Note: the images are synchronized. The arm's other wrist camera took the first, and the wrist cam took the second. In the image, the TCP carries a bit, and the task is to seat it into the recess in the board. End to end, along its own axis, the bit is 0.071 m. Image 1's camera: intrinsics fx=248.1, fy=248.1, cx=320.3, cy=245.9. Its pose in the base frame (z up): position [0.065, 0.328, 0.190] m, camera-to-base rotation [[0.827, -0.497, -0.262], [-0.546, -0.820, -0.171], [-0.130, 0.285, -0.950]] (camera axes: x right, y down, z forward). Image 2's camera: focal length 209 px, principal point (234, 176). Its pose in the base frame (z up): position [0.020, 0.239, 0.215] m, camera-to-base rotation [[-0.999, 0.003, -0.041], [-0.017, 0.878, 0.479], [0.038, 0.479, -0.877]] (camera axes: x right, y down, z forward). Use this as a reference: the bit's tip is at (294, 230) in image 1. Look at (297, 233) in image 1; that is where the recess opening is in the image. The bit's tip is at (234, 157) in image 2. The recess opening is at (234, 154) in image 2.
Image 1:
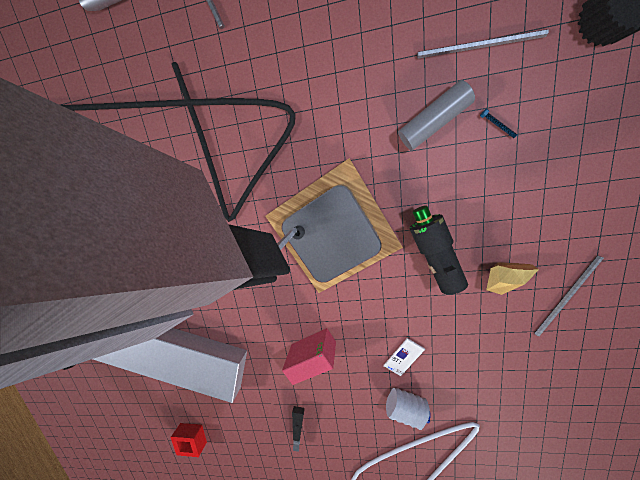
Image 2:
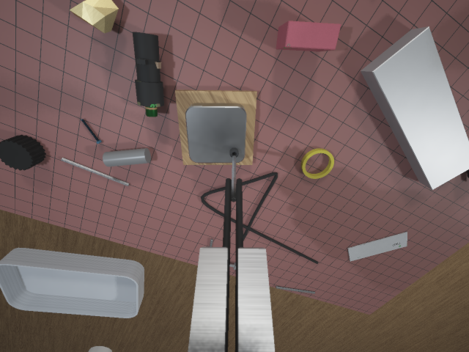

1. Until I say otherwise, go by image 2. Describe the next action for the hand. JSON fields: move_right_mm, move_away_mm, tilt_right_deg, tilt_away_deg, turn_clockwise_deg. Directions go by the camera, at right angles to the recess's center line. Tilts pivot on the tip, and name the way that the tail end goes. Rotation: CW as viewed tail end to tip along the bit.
{"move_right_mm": 0.3, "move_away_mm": -2.9, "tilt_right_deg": 2, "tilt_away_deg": 1, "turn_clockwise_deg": 0}
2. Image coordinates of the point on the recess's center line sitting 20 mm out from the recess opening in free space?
(235, 162)
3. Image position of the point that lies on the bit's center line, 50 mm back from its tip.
(233, 183)
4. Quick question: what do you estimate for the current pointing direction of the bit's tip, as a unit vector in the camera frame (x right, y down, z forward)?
[0.00, -0.47, 0.88]
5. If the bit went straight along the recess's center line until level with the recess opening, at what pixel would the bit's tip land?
(234, 156)
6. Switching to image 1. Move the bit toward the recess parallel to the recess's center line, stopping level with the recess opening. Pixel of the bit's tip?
(294, 229)
